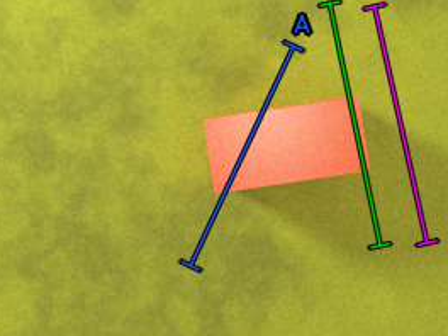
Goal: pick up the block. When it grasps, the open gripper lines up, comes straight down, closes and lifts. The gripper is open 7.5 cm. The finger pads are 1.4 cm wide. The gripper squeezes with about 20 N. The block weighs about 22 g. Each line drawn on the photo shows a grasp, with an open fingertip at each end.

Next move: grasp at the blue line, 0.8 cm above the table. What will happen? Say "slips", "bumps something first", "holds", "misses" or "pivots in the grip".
holds
